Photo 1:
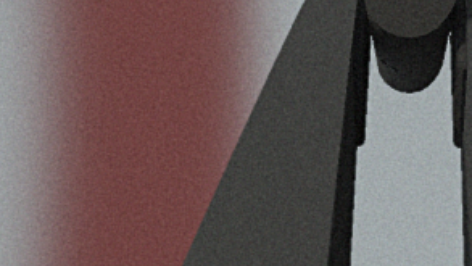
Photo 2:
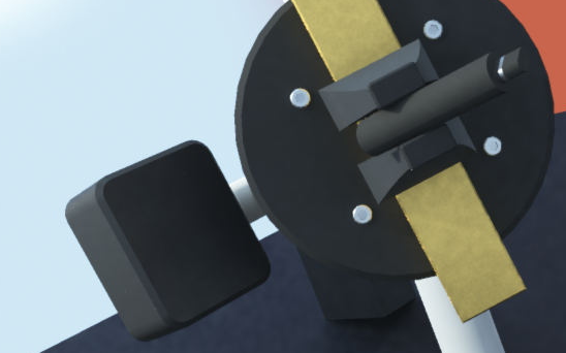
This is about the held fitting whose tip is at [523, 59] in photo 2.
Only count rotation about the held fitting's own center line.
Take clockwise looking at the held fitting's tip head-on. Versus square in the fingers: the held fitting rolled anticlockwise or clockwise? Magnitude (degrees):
32° anticlockwise

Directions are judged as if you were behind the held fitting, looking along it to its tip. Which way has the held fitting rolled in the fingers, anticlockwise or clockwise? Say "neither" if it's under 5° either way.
clockwise

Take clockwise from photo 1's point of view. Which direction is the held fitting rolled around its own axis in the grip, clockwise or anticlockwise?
clockwise
